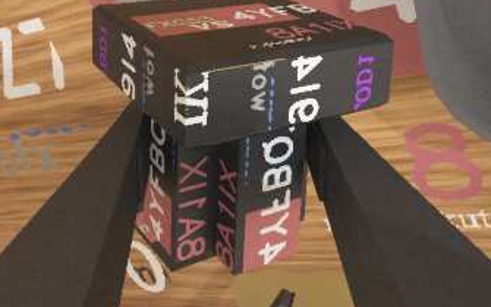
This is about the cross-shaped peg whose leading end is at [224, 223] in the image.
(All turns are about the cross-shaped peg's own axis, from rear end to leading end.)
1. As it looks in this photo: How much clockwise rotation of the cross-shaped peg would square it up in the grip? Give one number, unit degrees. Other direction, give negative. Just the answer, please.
30
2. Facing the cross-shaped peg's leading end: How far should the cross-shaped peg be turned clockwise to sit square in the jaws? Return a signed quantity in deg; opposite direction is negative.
-30
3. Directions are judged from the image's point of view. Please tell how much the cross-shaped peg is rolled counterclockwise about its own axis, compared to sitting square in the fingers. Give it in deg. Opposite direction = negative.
30
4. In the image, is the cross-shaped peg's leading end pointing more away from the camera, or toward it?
Away
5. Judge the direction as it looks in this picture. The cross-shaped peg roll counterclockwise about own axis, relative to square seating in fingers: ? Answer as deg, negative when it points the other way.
30
